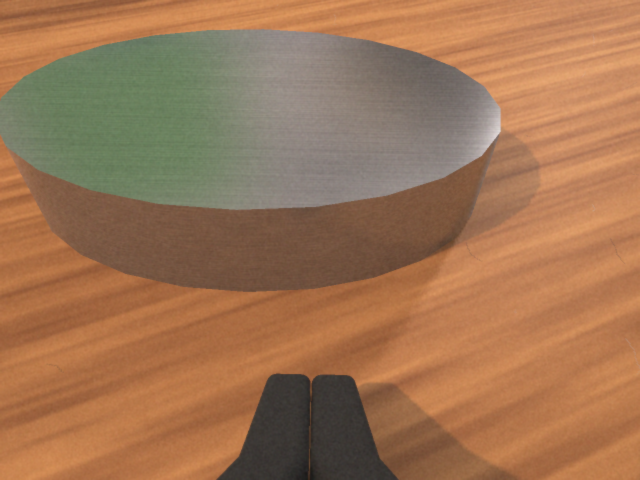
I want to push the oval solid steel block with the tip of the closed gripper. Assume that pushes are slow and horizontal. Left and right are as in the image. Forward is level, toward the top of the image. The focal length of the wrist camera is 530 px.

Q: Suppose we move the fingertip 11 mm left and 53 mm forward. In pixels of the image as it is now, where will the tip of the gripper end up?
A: (271, 220)

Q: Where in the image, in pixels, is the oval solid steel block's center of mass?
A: (256, 148)

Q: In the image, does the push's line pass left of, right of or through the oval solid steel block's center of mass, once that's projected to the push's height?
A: Through it

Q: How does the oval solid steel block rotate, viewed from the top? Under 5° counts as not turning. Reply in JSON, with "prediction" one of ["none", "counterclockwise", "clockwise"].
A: {"prediction": "none"}

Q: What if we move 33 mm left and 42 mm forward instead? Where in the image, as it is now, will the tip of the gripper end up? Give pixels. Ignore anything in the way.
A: (182, 252)

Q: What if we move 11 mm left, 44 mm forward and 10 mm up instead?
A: (267, 221)
